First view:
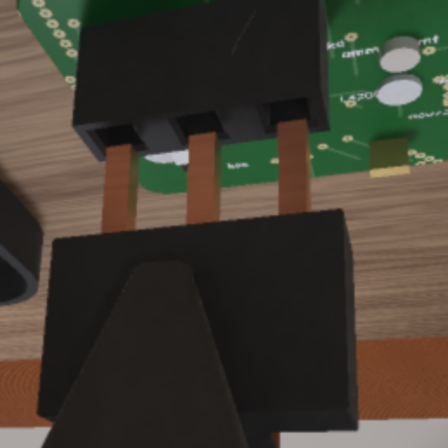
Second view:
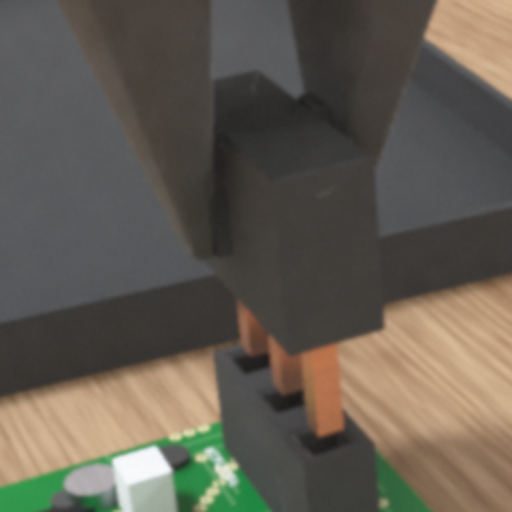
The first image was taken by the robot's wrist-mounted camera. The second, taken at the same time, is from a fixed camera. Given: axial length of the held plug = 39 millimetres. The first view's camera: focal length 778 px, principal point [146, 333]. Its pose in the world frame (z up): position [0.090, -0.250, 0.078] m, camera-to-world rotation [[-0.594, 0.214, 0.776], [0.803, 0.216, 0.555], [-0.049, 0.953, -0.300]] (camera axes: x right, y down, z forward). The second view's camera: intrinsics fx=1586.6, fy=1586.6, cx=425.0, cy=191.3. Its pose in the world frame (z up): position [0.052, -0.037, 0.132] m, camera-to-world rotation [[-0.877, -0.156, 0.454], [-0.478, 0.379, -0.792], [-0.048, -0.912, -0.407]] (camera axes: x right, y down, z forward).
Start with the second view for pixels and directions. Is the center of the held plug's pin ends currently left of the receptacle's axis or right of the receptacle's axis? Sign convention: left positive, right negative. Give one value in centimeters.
-0.03

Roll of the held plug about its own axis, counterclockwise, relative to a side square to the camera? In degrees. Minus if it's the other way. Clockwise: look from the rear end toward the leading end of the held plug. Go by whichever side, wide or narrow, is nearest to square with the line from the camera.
19.7

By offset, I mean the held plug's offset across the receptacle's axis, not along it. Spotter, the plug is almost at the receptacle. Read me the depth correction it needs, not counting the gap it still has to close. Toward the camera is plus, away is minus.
-0.9 mm

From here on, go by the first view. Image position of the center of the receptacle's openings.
[199, 128]

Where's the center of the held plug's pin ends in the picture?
[205, 140]

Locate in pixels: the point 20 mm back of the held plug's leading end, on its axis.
[201, 278]

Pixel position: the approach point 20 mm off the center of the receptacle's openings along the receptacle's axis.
[195, 263]

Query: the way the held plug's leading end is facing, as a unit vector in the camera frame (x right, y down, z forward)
[0.05, -0.95, 0.30]

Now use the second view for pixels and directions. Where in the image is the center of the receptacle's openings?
[289, 395]

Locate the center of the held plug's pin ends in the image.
[290, 385]

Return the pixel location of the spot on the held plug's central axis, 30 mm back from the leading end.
[271, 184]

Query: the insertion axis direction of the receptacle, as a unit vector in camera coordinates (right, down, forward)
[0.05, 0.91, 0.41]

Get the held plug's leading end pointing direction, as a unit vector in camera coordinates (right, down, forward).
[0.05, 0.91, 0.41]

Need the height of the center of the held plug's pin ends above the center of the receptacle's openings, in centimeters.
0.20 cm

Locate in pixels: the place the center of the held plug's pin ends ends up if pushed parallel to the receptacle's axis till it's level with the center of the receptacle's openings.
[291, 398]

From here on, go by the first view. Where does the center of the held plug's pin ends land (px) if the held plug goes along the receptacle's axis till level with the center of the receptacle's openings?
[205, 127]
